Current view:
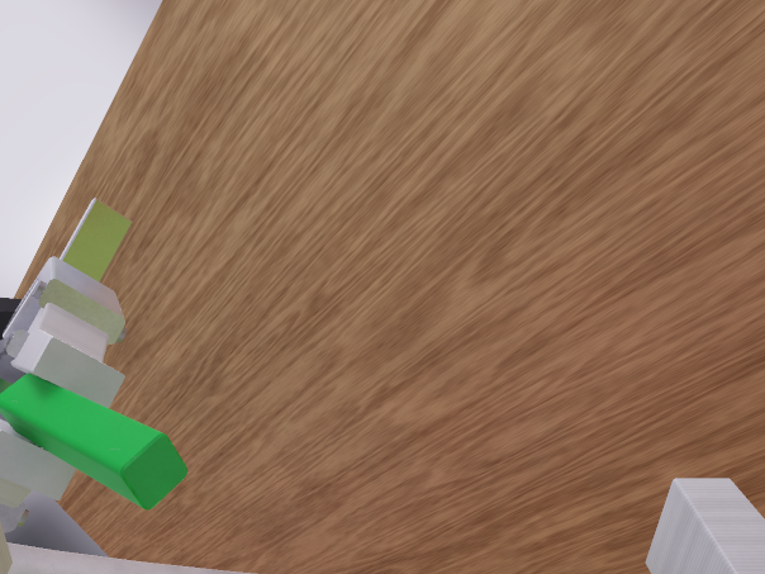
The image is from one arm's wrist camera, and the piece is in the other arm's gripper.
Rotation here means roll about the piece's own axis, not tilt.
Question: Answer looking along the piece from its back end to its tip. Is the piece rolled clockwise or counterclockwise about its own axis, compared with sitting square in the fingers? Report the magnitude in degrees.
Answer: counterclockwise, 25 deg

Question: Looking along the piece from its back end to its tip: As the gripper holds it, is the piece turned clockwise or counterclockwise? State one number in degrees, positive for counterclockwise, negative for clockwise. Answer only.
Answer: 25
